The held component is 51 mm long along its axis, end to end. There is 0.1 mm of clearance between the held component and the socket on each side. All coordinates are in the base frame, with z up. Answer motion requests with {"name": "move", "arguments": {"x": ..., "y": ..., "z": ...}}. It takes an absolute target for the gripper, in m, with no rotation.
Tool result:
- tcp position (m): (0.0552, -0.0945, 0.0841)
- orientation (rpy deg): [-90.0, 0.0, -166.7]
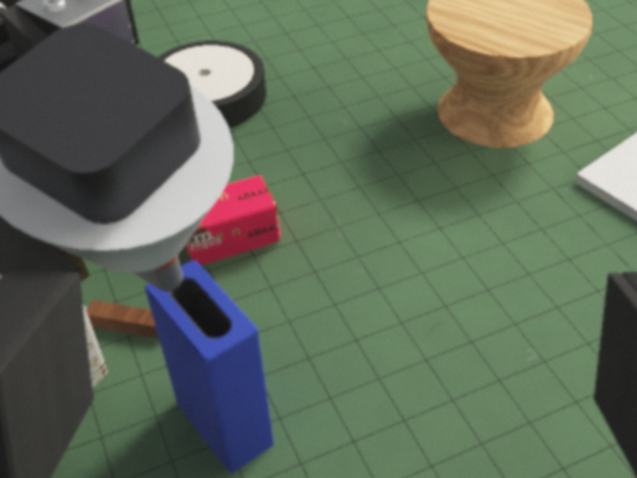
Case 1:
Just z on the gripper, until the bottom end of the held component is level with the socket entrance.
{"name": "move", "arguments": {"x": 0.0552, "y": -0.0945, "z": 0.0682}}

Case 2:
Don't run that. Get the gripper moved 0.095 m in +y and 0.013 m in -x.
{"name": "move", "arguments": {"x": 0.0422, "y": 0.0005, "z": 0.0841}}
